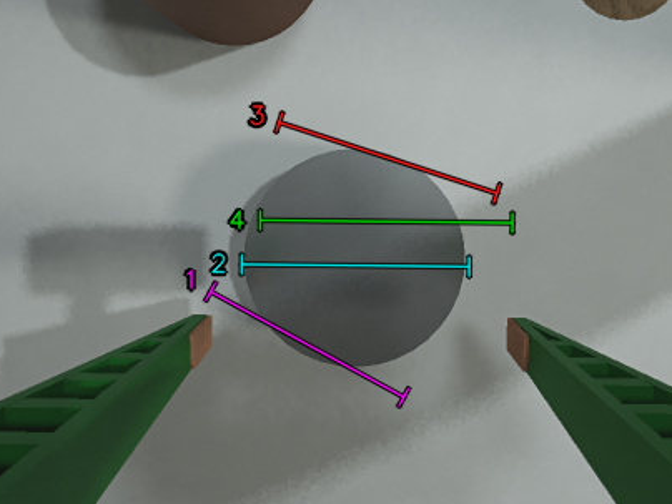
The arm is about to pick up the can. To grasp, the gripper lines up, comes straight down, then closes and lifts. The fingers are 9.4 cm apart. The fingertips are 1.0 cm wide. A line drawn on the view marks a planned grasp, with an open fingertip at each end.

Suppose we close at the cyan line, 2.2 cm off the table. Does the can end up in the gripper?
Yes
